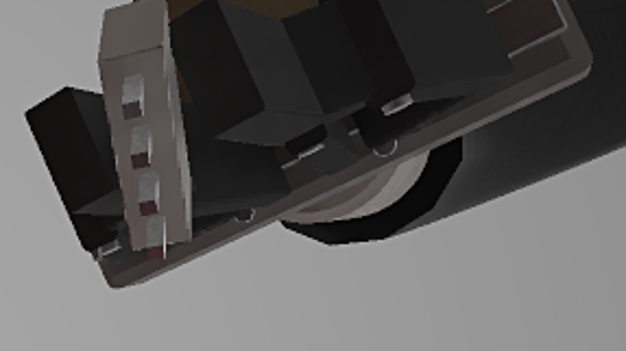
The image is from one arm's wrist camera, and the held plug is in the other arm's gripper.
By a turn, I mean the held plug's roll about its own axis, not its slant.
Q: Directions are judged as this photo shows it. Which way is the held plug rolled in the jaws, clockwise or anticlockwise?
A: Clockwise
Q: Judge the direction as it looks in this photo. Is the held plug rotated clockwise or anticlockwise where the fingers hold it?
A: Clockwise
